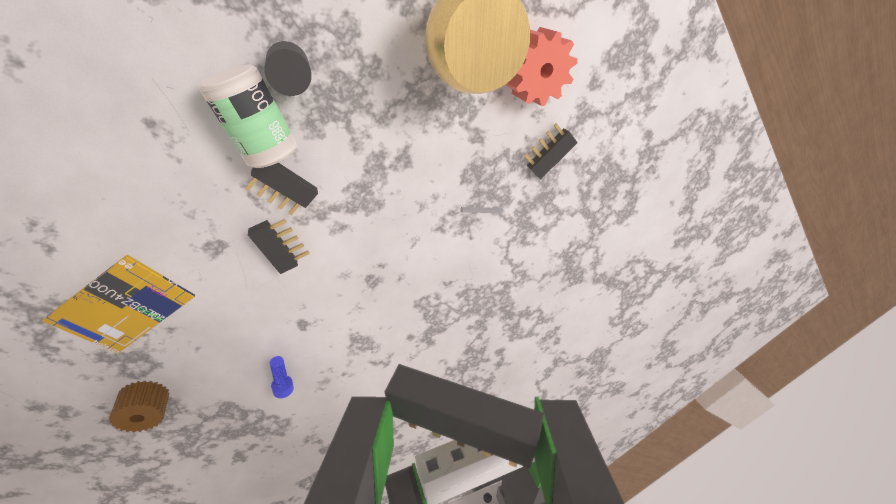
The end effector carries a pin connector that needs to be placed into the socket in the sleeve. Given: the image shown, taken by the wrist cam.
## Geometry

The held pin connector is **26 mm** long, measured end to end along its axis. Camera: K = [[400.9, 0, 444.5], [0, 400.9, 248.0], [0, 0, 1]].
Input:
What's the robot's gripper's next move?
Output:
Twist the pin connector 41.5 deg counterclockwise, as seen from its tail end. Move the pin connector 6.0 mm right. Then slide it straight in.

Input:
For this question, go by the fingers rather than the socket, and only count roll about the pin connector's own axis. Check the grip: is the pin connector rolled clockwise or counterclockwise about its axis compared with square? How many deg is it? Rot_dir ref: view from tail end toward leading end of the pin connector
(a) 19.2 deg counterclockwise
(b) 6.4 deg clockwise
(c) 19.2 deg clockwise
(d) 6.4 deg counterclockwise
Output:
c
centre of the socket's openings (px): (481, 444)
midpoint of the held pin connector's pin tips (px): (461, 442)
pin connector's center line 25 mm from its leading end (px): (462, 403)
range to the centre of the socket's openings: 13.7 cm
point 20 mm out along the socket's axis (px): (484, 414)
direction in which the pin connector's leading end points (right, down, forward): [0.03, 0.73, 0.68]
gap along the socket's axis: 0.9 mm
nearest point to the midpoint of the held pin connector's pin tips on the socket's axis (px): (481, 442)
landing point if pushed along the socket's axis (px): (461, 443)
